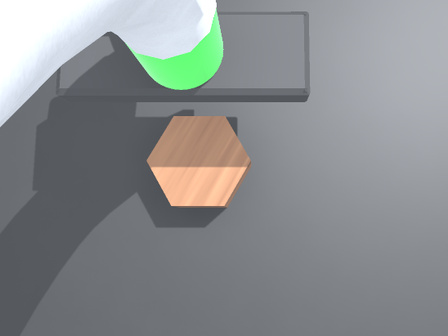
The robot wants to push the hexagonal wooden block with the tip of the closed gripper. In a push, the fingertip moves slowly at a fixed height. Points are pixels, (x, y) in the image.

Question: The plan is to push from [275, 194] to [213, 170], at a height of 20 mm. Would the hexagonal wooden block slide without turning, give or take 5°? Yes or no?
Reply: Yes
